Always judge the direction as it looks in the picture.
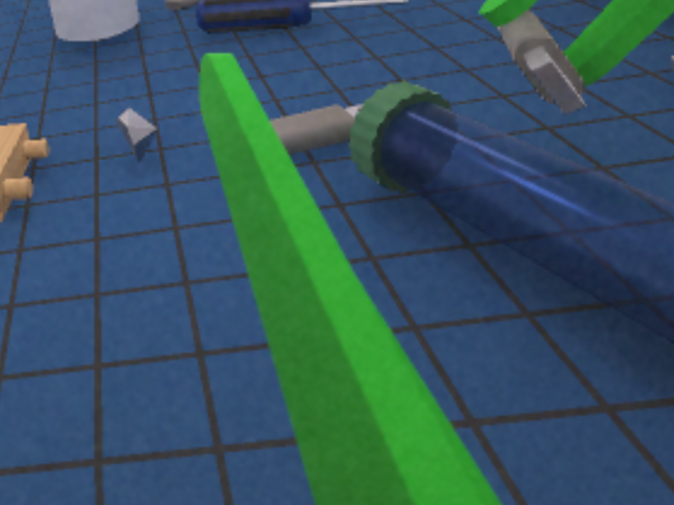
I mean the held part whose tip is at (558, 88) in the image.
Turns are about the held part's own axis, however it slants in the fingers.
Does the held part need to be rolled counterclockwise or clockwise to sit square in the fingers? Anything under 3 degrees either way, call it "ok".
Counterclockwise

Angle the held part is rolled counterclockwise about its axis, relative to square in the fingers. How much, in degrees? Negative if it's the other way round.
-12.2
